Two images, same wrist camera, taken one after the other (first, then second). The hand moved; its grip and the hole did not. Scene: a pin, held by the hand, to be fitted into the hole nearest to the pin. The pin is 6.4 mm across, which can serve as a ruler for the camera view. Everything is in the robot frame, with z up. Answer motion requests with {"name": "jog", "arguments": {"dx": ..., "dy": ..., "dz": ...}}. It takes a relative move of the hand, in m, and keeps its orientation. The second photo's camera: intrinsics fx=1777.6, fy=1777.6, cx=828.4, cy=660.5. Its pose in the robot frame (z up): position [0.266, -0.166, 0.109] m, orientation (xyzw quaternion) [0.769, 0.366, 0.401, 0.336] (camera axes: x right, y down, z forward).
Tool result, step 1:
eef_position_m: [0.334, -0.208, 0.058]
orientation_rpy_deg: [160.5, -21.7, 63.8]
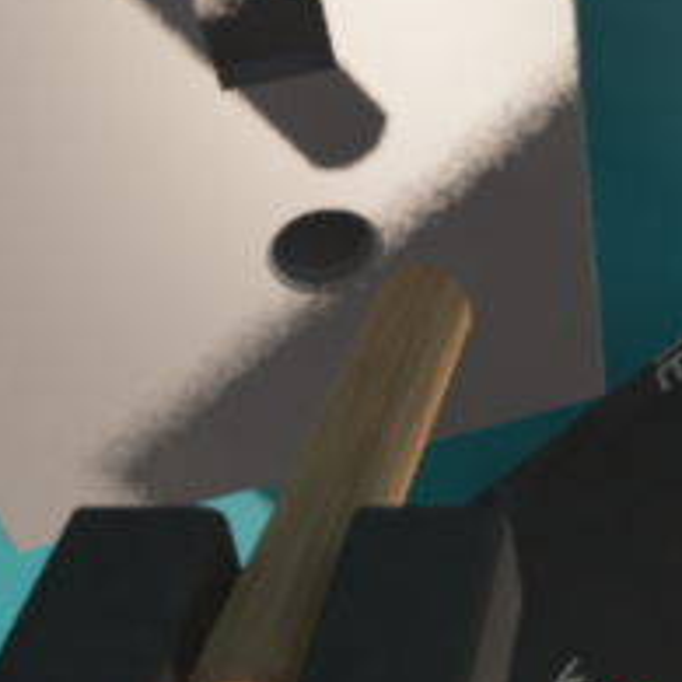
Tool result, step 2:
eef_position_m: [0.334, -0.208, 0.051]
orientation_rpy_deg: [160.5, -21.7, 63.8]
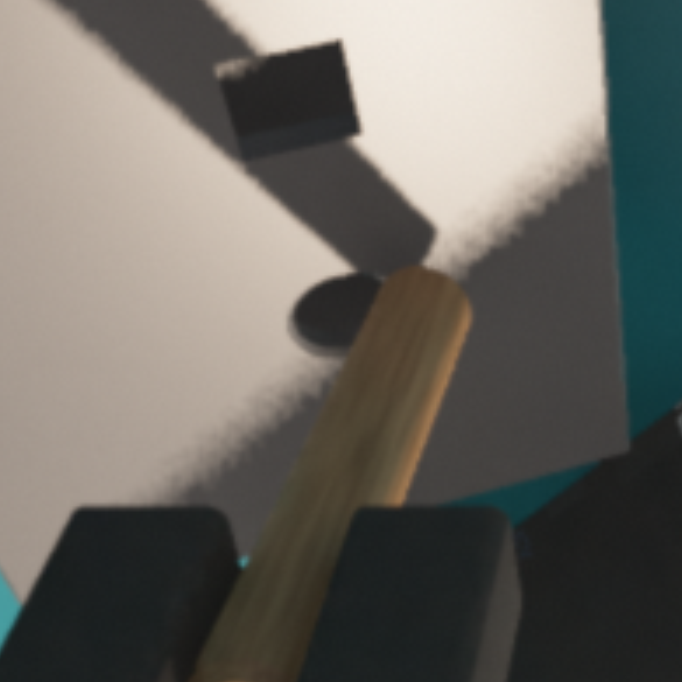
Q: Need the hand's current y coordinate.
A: -0.208
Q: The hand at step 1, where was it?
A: [0.334, -0.208, 0.058]
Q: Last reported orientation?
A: [160.5, -21.7, 63.8]
